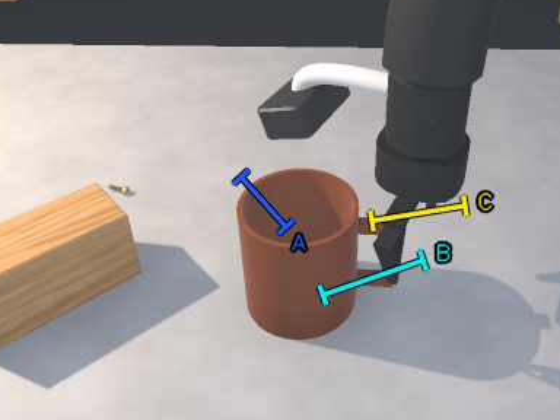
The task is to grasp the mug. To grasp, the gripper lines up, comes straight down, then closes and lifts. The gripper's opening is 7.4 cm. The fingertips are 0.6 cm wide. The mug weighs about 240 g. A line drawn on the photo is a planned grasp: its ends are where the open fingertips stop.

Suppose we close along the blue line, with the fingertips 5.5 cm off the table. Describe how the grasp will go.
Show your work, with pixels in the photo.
Open fingertips: (241, 176) and (286, 227)
Way in: clear.
The fingers overlap it by 3.6 cm from their tips.
Width at the pads: 0.3 cm
Once gripped, the pads press on it head-on.
Weight: about 240 g
Center of mass: (308, 259), 4.4 cm horizontally from the middle of where it's gripped
The pads can hold that.
Answer: It's held firmly, and lifts cleanly.
